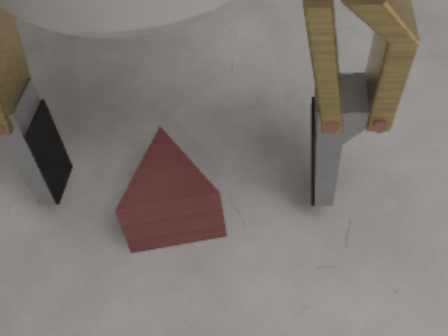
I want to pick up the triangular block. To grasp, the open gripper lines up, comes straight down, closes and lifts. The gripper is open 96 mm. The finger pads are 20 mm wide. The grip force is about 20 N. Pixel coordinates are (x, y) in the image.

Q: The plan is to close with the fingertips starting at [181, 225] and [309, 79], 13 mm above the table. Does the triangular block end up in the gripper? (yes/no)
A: no
